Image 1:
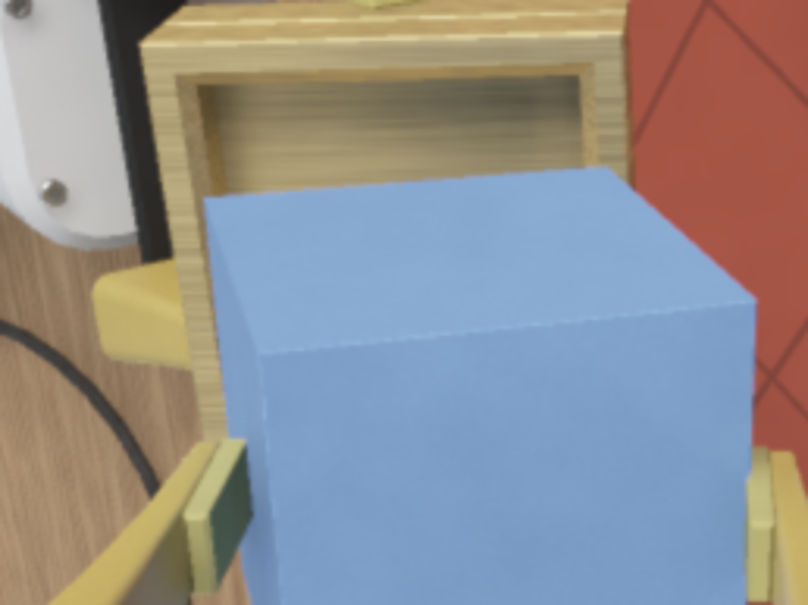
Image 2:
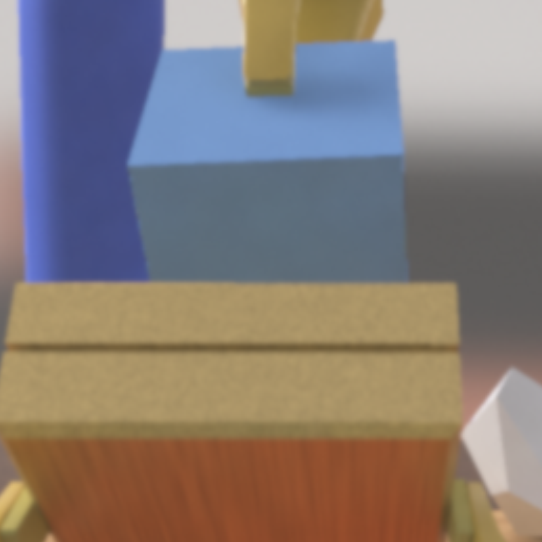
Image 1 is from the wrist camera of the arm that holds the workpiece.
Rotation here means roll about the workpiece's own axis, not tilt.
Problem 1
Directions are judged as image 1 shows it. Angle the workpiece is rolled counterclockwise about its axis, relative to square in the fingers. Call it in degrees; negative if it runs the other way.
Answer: 0.2
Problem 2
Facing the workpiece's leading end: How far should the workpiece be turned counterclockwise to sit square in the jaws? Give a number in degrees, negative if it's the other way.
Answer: 0.2
